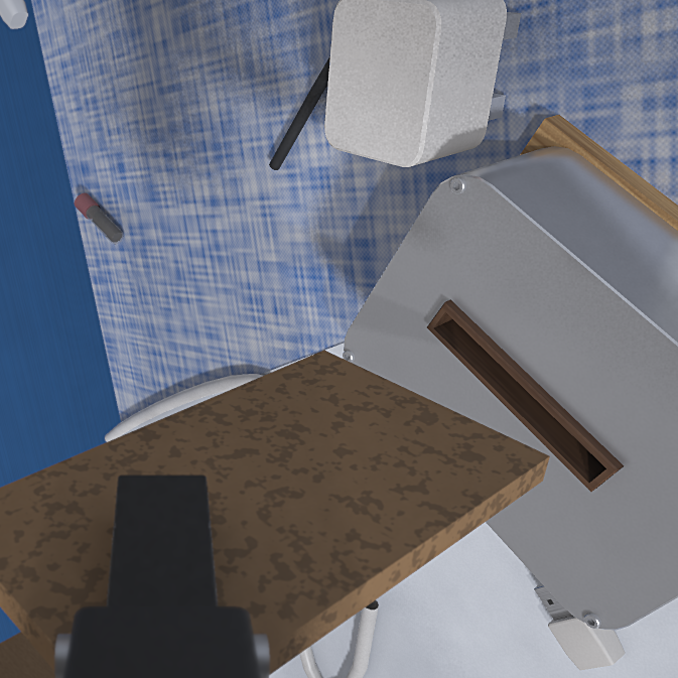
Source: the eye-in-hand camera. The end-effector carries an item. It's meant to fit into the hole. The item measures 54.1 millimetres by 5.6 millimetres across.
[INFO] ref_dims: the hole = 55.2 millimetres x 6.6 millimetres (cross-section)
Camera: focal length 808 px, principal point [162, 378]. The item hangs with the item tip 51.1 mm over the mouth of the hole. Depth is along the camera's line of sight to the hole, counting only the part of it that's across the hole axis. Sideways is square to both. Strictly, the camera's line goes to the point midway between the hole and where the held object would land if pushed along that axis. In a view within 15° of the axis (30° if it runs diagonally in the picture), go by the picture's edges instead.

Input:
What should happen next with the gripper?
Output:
Tilt the item's rear end 2° farther from the camera, pivoting on its tip. Twist it 25° clockwise, as seen from its rear end. Shift the item 7.1 mm down in the image and 19.5 mm farther from the camera. Then push it straight in.
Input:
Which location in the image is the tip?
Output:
[423, 408]
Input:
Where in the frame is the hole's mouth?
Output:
[514, 393]
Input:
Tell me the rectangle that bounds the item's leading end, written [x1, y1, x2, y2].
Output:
[322, 349, 550, 480]
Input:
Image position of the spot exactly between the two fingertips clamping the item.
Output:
[162, 531]
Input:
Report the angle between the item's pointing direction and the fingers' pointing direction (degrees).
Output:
51°
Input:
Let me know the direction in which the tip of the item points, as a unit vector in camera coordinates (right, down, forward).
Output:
[0.78, -0.30, 0.54]
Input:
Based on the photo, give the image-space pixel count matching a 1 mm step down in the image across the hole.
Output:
4.0
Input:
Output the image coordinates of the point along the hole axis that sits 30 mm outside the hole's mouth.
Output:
[442, 435]
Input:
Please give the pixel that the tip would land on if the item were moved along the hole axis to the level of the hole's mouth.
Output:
[557, 336]
